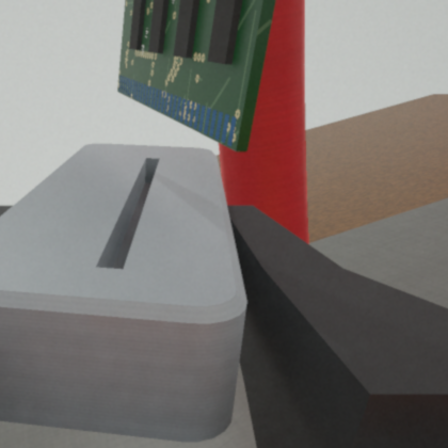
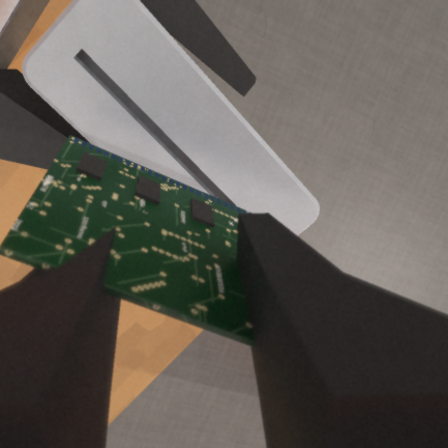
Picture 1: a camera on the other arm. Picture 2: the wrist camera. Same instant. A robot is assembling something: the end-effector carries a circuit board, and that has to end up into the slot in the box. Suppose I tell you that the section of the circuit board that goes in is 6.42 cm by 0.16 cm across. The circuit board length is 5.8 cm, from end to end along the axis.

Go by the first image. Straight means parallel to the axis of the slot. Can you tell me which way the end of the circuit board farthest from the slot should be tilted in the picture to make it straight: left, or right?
Left
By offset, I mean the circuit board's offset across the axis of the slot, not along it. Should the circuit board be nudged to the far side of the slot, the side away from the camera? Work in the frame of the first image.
No
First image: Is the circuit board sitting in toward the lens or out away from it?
out
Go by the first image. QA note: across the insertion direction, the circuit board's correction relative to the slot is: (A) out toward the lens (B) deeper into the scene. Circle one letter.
A
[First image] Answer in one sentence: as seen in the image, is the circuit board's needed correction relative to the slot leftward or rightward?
Its needed correction is leftward.
